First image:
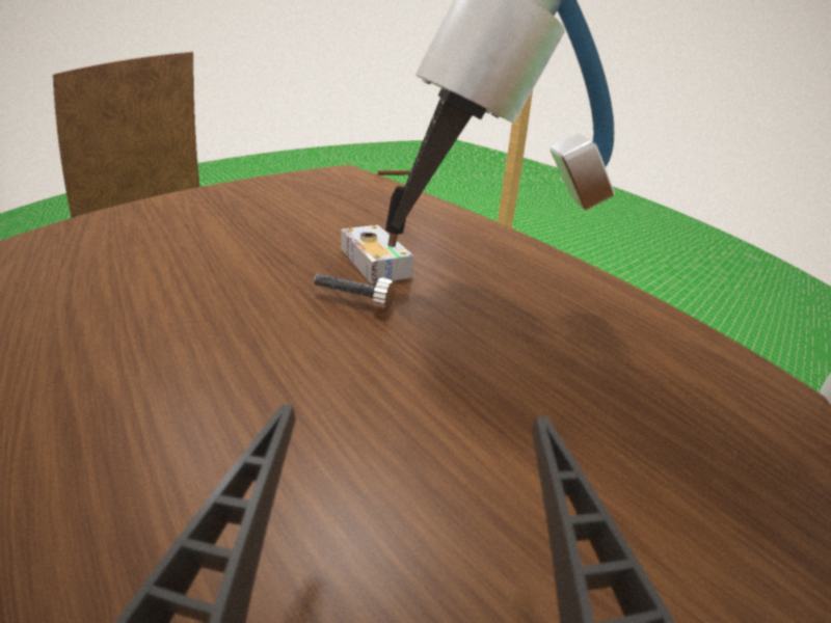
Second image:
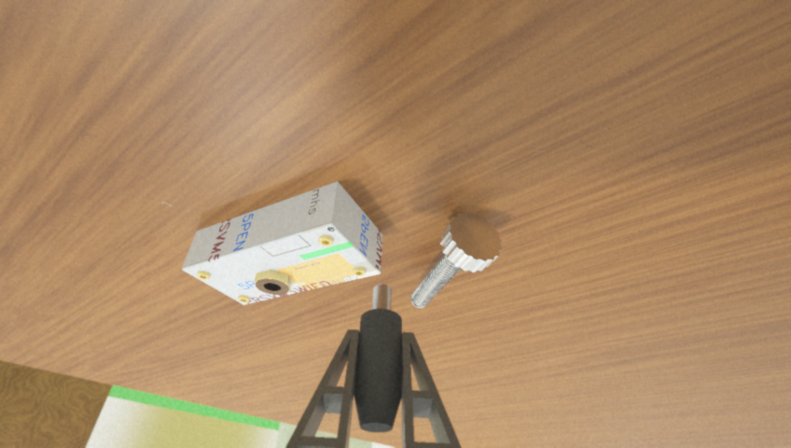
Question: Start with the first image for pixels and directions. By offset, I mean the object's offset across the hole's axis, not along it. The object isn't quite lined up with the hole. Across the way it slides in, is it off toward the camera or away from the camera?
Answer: toward
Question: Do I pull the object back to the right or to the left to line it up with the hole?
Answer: left
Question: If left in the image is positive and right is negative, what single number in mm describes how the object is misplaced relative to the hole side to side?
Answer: -16 mm
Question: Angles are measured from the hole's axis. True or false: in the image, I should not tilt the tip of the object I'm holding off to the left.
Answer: True
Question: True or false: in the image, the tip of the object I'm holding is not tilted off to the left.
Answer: False
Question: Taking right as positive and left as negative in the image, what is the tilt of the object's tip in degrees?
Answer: -7°
